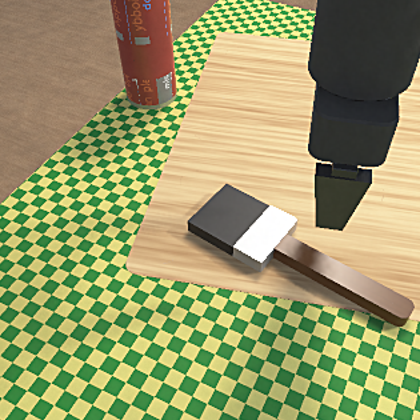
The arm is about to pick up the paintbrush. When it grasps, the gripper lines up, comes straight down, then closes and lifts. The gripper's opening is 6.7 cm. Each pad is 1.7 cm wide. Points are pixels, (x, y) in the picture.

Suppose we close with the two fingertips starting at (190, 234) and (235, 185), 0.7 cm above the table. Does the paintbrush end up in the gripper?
Yes.
